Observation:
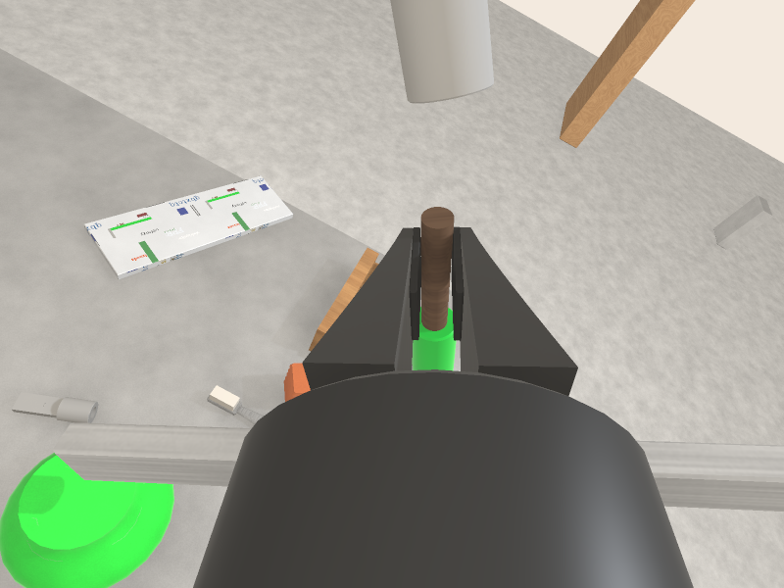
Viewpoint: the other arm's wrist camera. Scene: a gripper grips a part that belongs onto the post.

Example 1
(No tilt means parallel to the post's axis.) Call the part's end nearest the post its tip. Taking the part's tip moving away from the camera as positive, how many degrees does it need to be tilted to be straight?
19°

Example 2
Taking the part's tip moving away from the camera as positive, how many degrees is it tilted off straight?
-19°

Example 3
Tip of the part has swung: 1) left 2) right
2

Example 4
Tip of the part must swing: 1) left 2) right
1
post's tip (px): (437, 217)
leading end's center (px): (450, 92)
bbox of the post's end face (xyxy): [420, 206, 454, 228]
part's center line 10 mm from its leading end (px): (442, 33)
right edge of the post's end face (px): (454, 217)
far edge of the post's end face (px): (438, 206)
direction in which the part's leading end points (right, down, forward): [0.20, 0.85, 0.50]
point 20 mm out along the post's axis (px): (439, 143)
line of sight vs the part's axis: 82 deg
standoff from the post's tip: 30.7 mm
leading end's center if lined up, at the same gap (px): (441, 93)
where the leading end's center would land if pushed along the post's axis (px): (444, 217)
